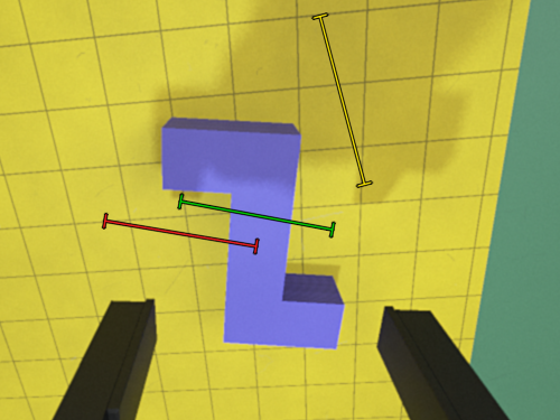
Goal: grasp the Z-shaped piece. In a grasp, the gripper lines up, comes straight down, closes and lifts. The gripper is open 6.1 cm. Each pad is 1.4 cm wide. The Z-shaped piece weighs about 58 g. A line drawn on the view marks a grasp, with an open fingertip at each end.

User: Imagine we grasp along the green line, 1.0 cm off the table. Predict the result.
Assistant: It's held firmly, and lifts cleanly.
